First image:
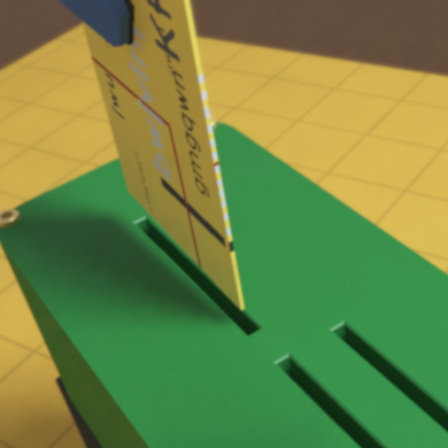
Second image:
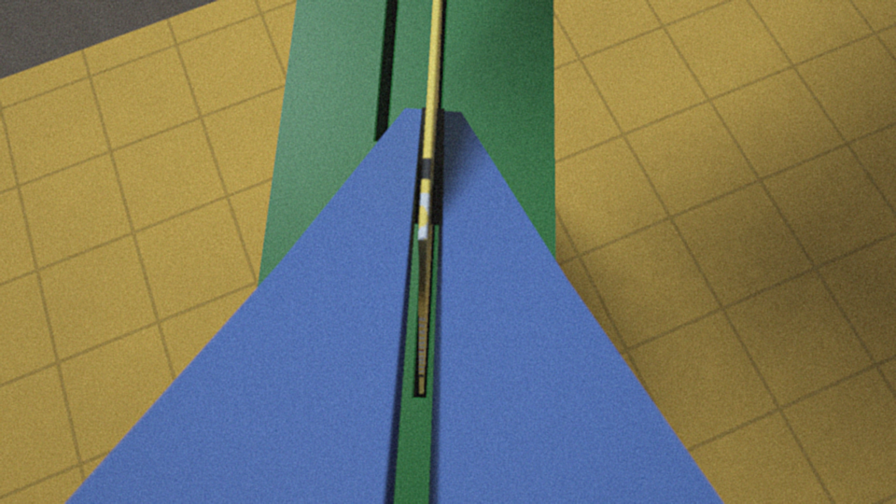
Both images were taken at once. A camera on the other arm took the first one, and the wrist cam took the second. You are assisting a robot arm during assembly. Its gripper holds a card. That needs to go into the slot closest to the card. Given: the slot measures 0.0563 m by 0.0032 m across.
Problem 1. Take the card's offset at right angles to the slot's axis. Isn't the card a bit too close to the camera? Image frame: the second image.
Yes
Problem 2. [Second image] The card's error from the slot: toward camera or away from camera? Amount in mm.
Toward camera, 1 mm.
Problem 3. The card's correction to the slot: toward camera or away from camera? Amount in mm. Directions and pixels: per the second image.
Away from camera, 1 mm.
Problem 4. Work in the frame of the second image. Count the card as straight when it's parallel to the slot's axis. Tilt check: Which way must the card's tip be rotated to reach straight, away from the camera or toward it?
The tip must be rotated 5° away from the camera.
